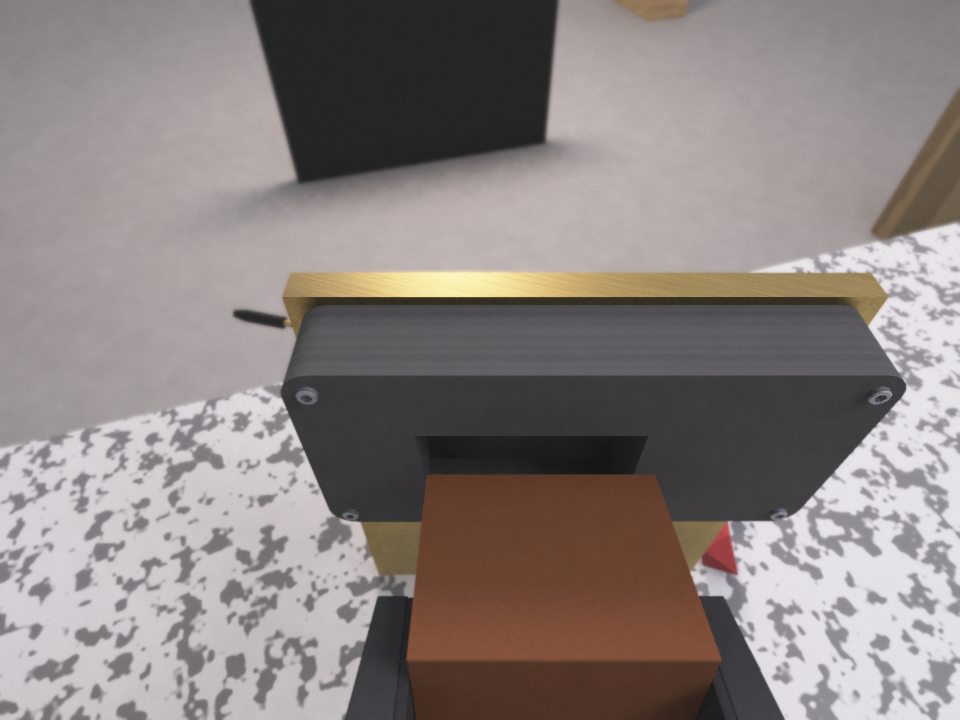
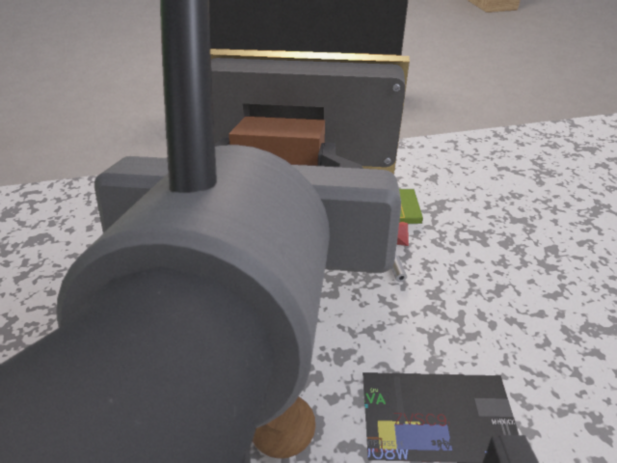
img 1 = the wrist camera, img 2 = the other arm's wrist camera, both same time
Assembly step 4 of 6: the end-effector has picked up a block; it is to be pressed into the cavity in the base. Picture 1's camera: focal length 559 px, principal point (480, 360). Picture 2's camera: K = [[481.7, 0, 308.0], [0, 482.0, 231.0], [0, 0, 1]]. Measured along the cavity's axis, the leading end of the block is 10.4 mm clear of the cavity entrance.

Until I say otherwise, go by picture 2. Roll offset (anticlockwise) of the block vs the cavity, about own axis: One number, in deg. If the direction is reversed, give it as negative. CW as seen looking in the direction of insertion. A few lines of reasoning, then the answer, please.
Across its leading end, its midline runs from (246, 143) to (324, 147)
Matched to the cavity, that would run from (246, 143) to (324, 147)
So it's rolled about 0°
Answer: 0
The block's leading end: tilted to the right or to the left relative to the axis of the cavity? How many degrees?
4° right
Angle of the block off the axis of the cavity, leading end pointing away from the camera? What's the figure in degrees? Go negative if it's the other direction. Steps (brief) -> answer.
If it were straight, the block would be seen about 32° from end-on
It's seen about 19° from end-on
Its rear end leans 32 - 19 = 13° nearer to the camera, so its leading end points further from the camera
Answer: +13
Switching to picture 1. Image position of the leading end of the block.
(536, 526)
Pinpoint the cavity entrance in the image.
(526, 477)
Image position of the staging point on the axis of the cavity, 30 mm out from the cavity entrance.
(535, 607)
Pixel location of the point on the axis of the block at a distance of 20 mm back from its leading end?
(544, 604)
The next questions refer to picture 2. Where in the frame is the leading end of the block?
(285, 145)
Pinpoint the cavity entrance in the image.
(284, 130)
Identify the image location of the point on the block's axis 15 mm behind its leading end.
(281, 152)
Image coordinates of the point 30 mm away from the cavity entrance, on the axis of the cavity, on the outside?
(276, 156)
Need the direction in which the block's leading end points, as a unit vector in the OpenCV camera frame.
[0.10, -0.45, 0.89]
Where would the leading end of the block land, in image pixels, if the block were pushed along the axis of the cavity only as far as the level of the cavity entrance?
(287, 136)
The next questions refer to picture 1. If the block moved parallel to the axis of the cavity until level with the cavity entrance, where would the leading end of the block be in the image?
(533, 486)
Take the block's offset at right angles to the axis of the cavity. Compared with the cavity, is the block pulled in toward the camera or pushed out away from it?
Pushed out
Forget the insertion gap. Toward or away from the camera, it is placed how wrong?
Too far away from the camera
